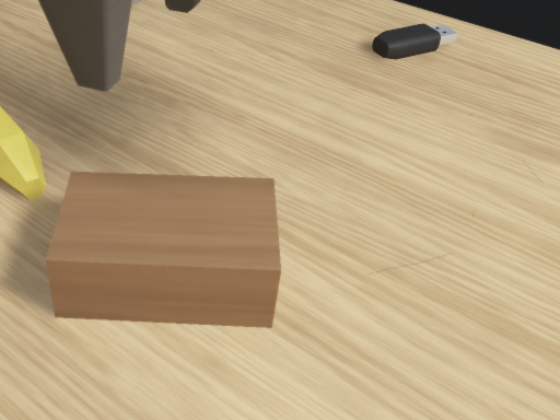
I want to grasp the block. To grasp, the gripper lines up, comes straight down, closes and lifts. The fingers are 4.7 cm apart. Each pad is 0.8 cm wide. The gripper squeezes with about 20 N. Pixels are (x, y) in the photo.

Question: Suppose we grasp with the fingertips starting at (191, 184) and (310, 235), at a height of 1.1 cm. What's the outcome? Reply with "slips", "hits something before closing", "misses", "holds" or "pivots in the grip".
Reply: slips
